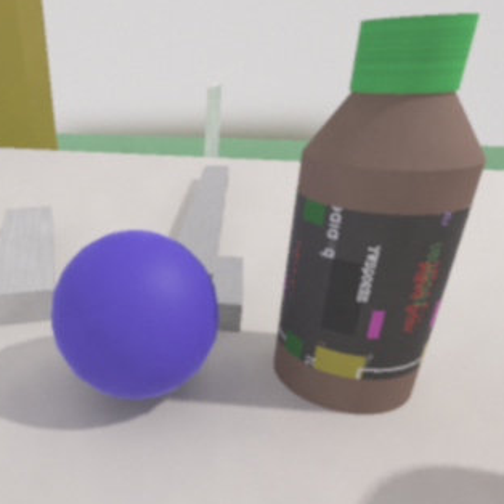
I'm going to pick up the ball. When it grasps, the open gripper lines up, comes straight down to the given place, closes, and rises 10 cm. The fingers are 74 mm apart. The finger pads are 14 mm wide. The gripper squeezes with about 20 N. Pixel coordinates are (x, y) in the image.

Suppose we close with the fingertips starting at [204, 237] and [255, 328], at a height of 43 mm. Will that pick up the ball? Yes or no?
No
